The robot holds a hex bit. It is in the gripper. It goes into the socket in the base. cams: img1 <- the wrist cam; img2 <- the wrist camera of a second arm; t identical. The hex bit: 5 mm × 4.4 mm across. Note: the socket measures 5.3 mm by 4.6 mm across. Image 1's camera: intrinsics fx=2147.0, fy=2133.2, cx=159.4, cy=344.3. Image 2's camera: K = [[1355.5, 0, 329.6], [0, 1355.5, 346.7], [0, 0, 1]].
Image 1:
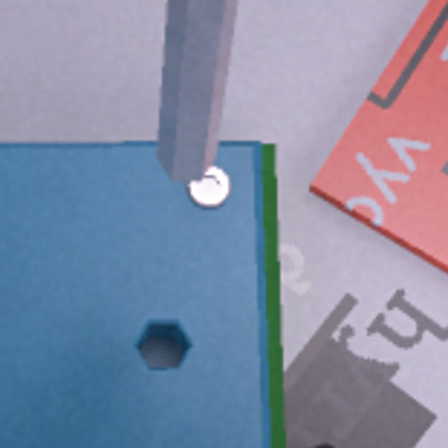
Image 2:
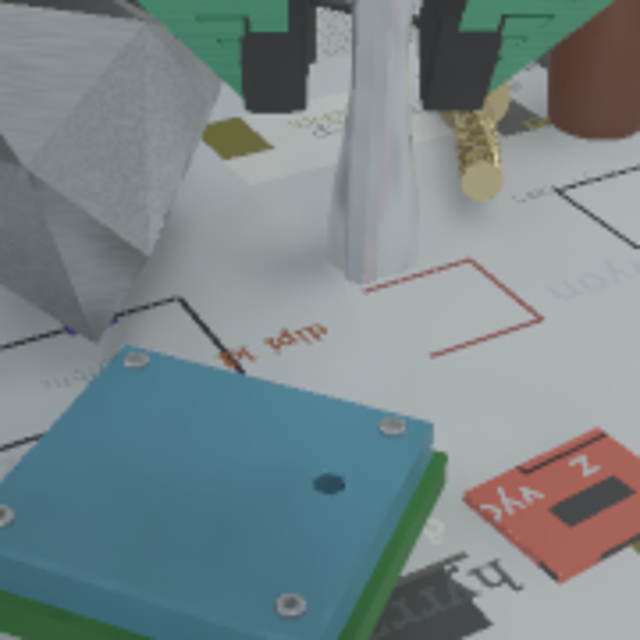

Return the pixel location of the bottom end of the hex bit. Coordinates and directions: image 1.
(185, 158)
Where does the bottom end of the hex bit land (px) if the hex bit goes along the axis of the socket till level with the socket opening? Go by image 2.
(353, 452)
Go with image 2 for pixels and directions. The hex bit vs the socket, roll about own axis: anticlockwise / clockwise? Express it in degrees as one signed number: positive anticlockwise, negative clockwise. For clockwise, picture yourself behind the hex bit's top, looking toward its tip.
0
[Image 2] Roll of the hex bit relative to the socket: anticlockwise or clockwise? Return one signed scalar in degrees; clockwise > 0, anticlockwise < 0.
0
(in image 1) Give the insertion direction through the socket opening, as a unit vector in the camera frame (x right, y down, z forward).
[-0.03, 0.23, 0.97]
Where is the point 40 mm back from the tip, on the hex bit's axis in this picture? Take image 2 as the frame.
(372, 12)
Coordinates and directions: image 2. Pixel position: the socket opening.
(329, 482)
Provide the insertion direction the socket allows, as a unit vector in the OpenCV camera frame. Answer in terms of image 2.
[-0.02, 0.81, 0.58]
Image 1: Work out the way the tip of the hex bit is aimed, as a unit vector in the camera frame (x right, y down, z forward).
[-0.03, 0.27, 0.96]
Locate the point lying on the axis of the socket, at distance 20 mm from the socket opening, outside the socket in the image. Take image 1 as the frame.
(170, 292)
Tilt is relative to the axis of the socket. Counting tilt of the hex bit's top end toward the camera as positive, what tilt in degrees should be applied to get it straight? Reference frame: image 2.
2°
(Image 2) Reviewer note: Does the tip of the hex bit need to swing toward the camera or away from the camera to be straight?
The tip needs to swing 2° away from the camera.
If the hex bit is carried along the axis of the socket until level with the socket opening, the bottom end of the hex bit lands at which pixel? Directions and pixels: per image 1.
(171, 264)
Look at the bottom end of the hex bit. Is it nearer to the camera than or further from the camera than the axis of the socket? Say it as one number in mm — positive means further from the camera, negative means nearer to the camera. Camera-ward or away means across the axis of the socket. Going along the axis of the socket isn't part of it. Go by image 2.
7.4
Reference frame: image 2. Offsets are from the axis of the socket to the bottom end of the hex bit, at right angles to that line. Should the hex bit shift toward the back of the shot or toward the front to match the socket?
Toward the front
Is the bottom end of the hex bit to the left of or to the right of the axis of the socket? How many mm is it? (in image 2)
right, 3.8 mm
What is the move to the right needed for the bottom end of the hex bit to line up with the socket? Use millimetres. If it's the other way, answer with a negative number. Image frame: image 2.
-3.8
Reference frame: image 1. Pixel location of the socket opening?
(163, 344)
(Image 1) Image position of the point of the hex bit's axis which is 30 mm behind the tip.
(201, 9)
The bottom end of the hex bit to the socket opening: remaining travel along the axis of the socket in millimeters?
33.3 mm
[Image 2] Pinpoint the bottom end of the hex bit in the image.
(359, 278)
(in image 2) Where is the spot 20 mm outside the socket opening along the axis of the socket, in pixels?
(331, 380)
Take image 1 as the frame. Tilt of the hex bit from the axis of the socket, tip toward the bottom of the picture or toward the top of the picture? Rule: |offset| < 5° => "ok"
ok
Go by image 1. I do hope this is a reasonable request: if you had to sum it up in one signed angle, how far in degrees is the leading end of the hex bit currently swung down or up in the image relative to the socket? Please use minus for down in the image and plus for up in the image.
-2°
